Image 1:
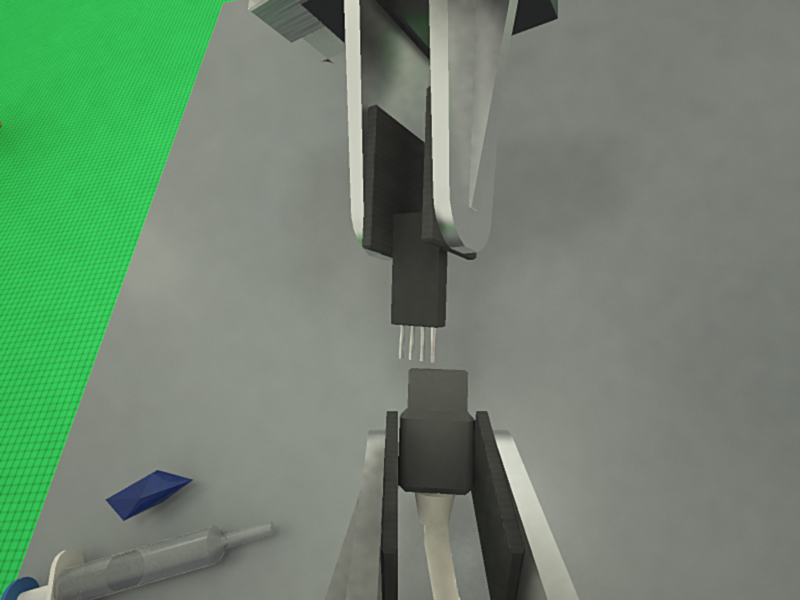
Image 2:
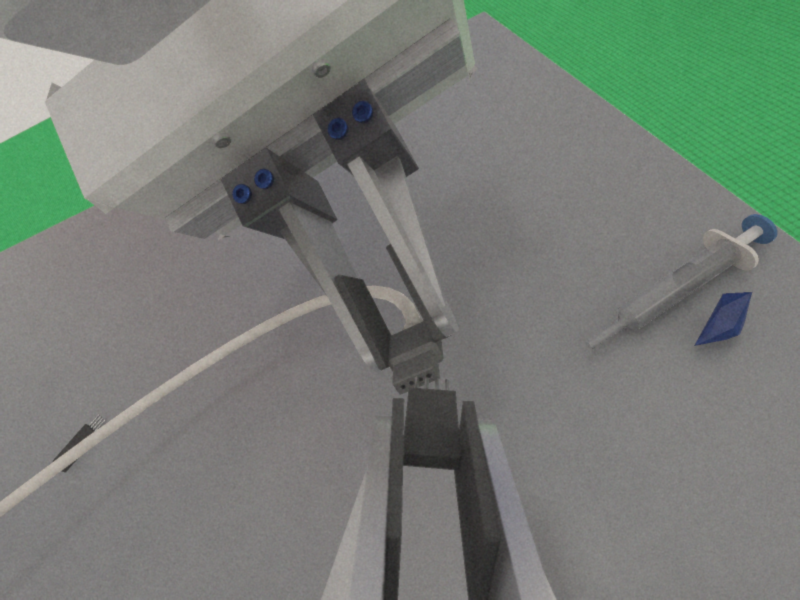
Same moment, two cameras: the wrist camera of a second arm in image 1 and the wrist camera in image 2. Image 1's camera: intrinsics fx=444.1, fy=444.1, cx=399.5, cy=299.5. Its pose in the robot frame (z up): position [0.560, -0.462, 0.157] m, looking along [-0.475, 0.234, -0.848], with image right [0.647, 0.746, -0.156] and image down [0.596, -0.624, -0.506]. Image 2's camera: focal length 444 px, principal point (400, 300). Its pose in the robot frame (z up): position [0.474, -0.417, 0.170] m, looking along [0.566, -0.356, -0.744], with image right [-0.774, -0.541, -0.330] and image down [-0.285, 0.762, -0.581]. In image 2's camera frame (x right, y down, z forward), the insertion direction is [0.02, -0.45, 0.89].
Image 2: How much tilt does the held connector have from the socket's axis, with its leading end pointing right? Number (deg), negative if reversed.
3

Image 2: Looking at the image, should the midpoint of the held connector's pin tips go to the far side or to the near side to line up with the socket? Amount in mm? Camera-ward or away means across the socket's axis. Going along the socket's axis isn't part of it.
Far side, 1.9 mm

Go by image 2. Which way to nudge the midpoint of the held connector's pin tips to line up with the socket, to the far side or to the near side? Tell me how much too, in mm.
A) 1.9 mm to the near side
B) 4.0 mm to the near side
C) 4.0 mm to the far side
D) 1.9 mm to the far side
D

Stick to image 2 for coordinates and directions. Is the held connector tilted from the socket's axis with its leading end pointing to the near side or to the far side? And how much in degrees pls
Far side, 6°

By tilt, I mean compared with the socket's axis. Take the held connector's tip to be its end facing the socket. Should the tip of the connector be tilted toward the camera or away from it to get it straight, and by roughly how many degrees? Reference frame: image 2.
Toward the camera, 6°

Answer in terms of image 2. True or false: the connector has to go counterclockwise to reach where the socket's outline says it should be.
True.

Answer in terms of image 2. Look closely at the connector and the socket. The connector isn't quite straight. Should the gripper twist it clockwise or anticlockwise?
anticlockwise
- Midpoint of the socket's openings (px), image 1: (438, 369)
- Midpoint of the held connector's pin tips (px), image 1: (416, 360)
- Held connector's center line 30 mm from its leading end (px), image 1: (420, 215)
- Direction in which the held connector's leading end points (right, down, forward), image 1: [-0.03, 1.00, 0.02]
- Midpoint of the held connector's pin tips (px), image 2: (431, 379)
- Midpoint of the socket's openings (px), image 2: (416, 381)
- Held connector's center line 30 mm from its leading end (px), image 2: (430, 460)
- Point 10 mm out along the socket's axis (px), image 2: (416, 407)
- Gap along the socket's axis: 1.7 mm
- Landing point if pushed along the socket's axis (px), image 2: (431, 375)
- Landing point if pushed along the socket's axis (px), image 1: (416, 368)
